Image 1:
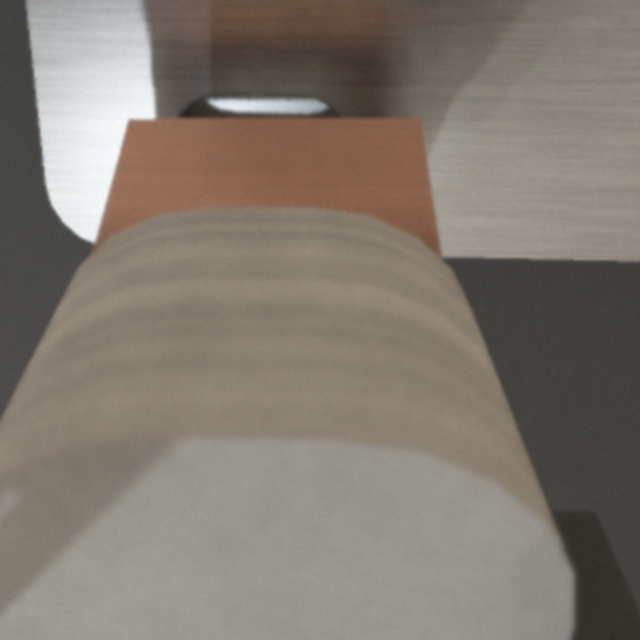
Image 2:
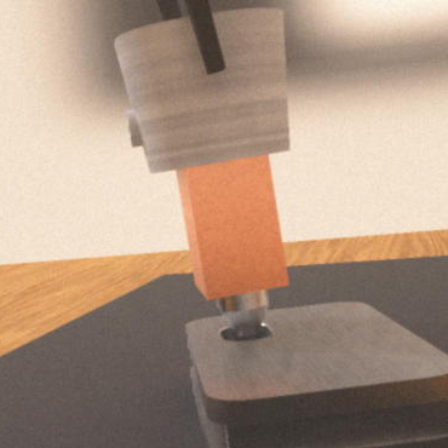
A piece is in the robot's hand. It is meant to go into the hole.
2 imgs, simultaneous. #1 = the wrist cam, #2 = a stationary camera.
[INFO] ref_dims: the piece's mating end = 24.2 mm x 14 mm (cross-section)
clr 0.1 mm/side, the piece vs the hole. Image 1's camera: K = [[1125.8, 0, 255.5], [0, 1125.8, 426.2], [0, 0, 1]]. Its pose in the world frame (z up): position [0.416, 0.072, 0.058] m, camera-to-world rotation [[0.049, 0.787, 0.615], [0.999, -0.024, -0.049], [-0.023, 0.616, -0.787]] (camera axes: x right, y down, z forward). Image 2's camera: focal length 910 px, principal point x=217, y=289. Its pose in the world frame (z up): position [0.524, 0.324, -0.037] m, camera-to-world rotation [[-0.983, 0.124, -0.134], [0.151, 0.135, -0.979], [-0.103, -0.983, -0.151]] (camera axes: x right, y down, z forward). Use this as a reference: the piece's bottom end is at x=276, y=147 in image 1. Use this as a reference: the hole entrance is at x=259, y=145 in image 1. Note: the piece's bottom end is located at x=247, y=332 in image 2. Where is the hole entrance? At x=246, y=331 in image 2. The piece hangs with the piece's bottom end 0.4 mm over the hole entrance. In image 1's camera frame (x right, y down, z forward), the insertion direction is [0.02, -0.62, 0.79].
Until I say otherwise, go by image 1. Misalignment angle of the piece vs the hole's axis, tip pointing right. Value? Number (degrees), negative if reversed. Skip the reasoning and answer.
+1

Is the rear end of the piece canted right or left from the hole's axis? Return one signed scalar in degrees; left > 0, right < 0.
+1

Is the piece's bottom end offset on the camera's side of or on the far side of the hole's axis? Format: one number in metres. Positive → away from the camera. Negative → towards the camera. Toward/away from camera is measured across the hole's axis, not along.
0.000

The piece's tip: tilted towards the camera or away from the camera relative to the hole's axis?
Towards

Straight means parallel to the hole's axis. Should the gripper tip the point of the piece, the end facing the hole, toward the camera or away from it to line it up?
Away from it

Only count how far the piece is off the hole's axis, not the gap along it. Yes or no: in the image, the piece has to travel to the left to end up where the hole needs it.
Yes

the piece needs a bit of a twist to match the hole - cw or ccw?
cw

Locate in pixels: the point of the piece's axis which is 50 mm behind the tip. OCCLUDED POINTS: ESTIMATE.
x=265, y=371

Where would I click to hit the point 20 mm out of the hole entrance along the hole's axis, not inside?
x=256, y=212

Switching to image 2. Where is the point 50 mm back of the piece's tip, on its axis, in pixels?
x=218, y=160

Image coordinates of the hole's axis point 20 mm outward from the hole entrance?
x=239, y=264

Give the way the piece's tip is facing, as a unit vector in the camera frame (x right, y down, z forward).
[0.16, 0.98, 0.14]

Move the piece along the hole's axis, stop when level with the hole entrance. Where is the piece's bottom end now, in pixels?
x=247, y=333

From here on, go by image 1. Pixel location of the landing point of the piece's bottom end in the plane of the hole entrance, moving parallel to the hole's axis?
x=276, y=146

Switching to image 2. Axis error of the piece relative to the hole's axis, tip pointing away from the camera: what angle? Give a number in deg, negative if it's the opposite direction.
0
